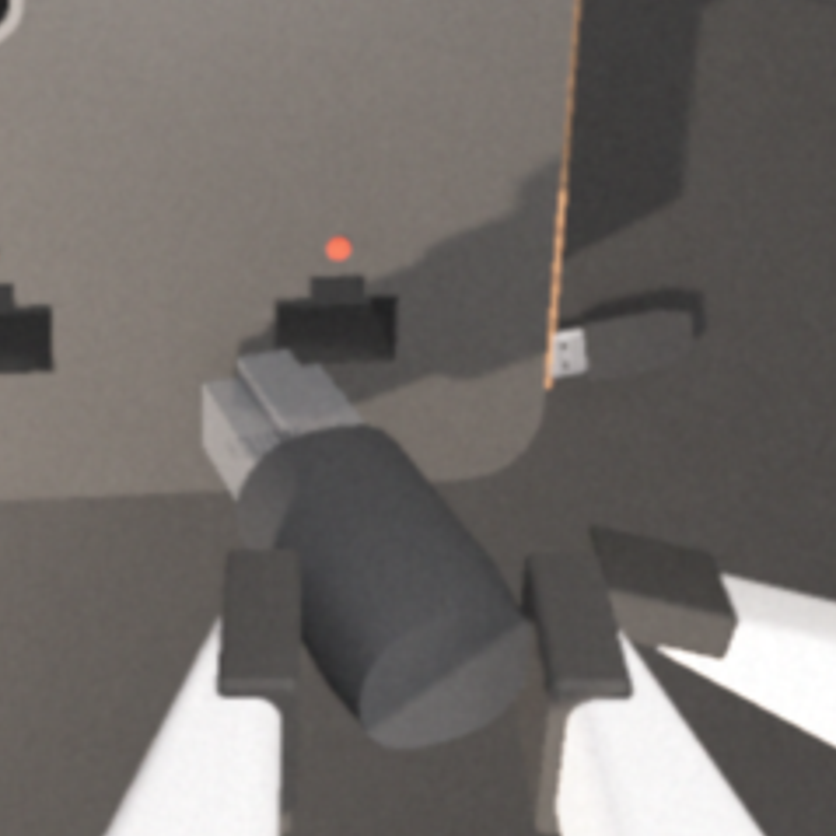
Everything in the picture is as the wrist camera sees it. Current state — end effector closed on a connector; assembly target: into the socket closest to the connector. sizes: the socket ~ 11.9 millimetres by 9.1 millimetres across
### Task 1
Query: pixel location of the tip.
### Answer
(259, 402)
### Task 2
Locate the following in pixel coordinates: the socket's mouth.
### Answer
(335, 330)
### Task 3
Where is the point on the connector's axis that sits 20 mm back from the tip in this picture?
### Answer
(342, 522)
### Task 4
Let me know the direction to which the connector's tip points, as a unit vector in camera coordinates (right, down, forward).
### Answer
[-0.40, -0.39, 0.83]
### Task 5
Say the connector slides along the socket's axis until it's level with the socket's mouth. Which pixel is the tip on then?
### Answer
(258, 393)
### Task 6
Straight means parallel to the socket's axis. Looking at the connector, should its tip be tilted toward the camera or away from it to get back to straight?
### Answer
away
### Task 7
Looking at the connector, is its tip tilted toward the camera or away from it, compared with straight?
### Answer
toward
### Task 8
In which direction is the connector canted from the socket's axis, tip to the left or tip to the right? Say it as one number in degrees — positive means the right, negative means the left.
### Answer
-13
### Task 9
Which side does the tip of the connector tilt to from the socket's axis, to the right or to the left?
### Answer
left
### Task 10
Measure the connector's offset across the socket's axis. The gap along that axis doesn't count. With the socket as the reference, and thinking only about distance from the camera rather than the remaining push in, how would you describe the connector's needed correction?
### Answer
Closer to the camera
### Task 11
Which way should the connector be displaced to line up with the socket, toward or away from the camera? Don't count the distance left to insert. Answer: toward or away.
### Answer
toward
